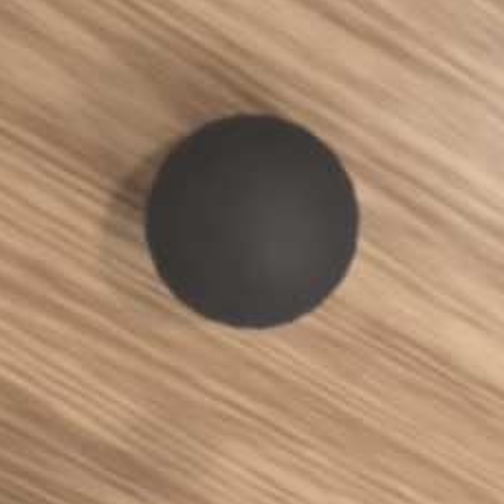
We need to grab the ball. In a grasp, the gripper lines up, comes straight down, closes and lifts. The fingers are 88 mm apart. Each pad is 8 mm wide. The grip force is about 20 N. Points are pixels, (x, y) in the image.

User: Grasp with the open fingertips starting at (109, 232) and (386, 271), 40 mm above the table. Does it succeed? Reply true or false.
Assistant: true
